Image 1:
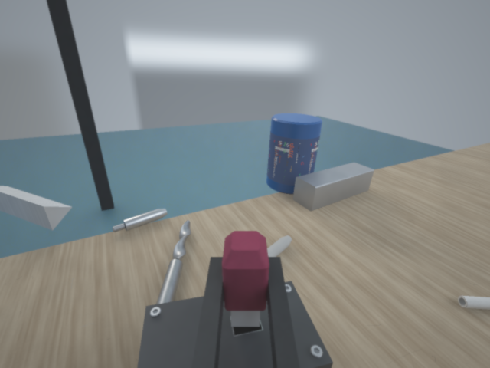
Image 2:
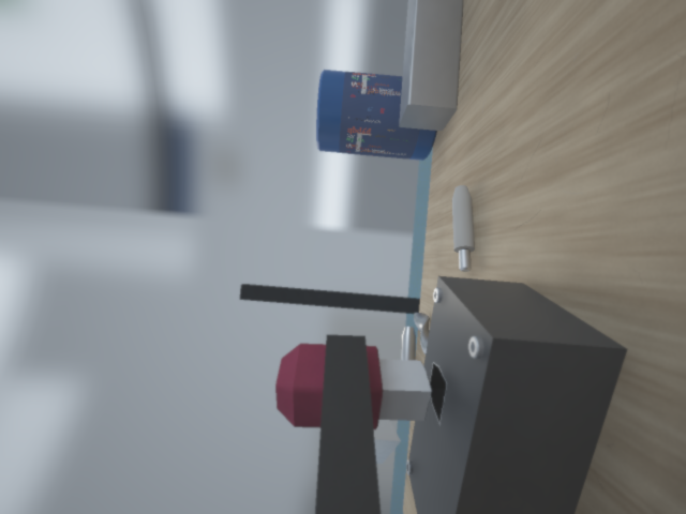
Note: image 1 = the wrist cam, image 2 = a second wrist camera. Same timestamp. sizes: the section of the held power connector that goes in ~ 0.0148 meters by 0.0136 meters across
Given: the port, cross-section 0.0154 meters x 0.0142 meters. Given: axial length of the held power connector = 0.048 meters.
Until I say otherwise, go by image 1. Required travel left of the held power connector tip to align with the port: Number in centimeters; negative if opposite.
0.01
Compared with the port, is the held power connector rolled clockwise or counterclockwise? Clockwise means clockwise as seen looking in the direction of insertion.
clockwise
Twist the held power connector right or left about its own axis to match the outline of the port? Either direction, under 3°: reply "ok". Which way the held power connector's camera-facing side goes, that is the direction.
right
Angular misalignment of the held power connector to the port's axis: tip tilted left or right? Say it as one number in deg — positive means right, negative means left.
2
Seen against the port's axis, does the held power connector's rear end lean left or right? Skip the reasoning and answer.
left
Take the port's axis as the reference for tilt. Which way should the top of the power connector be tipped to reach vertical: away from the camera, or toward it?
away
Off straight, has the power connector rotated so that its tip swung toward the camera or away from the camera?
Away from the camera
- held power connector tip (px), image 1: x=245, y=312
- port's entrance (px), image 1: x=244, y=318
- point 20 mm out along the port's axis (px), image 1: x=246, y=291
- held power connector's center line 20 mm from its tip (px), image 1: x=245, y=285
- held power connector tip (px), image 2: x=423, y=387
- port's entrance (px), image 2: x=436, y=388
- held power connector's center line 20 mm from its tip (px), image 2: x=363, y=385
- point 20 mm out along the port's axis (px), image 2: x=377, y=384
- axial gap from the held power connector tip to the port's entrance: 0.45 cm
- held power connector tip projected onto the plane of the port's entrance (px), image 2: x=436, y=388
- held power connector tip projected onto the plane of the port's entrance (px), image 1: x=245, y=318
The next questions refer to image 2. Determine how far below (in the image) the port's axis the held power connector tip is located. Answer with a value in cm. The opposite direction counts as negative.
0.00
